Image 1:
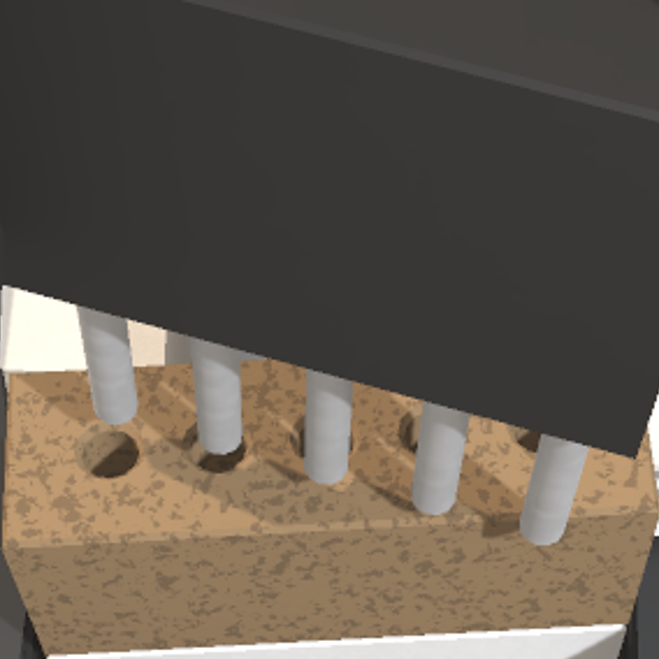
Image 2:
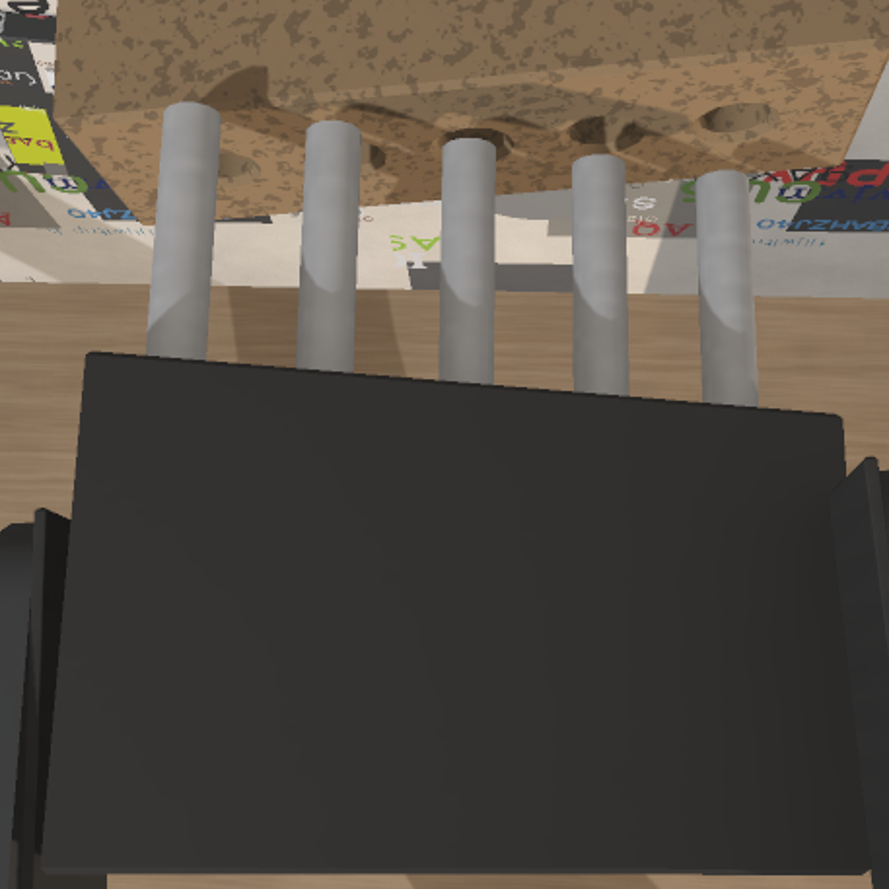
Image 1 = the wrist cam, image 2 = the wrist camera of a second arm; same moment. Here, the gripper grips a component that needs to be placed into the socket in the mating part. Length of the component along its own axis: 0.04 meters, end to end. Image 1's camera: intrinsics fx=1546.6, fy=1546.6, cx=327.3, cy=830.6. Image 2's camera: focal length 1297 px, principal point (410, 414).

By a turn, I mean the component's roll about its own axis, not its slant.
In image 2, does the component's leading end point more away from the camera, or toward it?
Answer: away

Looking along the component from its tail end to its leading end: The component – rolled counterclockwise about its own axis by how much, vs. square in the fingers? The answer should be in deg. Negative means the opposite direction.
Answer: -20
